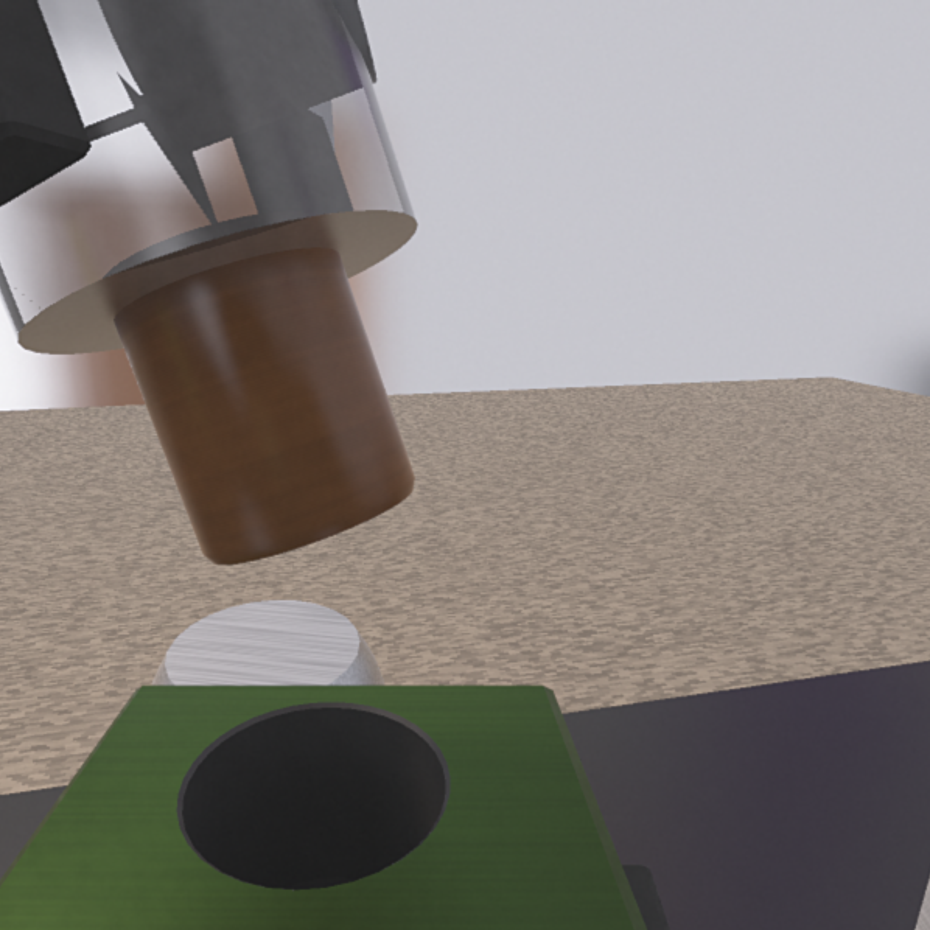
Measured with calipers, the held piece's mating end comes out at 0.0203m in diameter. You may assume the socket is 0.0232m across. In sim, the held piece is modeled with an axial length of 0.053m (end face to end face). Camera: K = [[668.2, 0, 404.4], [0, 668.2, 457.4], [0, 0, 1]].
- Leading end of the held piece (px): (314,521)
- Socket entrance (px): (317,777)
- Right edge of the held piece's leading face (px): (411,486)
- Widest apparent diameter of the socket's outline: 265 px
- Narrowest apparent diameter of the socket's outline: 177 px
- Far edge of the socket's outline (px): (315,704)
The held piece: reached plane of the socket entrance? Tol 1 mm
No
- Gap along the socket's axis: 22 mm
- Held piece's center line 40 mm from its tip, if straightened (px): (299,41)
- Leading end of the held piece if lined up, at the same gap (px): (309,545)
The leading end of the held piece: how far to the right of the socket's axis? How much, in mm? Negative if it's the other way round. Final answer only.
0
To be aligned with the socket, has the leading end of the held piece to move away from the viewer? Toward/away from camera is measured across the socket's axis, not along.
No
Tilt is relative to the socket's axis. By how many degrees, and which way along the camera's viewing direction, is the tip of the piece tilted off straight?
8° toward the camera
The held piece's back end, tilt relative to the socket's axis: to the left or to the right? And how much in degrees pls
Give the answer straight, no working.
Left, 18 degrees
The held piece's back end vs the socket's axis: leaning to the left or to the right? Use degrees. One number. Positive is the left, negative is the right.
18
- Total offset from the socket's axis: 6 mm
